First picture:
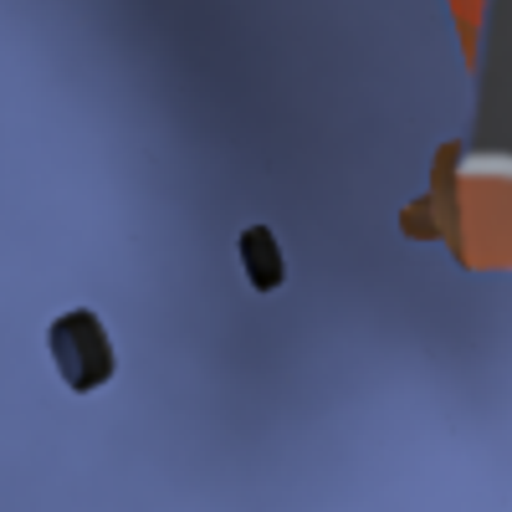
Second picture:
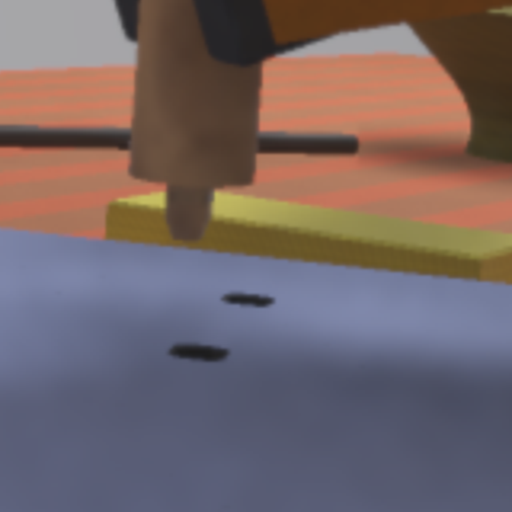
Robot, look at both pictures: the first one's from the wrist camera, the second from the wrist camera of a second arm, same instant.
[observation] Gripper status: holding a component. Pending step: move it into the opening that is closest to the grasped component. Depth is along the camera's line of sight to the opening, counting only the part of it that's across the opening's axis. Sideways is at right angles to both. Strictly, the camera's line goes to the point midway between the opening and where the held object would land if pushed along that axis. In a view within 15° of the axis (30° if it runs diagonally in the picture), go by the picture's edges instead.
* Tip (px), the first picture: [407, 222]
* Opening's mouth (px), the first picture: [262, 258]
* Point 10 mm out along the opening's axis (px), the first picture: [361, 232]
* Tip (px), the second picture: [186, 238]
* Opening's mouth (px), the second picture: [198, 352]
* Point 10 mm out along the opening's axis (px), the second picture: [206, 248]
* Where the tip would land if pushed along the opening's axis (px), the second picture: [177, 364]
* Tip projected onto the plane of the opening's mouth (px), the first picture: [294, 252]
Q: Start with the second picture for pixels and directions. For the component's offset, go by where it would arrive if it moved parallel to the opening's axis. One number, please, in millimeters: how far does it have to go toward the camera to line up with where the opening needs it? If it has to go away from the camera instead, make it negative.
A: -6 mm
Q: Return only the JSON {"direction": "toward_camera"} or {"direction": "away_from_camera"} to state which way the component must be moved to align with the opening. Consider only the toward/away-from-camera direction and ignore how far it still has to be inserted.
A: {"direction": "away_from_camera"}
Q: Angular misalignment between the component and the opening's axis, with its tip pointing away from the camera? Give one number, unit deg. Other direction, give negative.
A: 0
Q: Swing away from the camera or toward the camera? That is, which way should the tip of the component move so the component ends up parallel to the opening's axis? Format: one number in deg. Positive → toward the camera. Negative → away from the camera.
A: 0
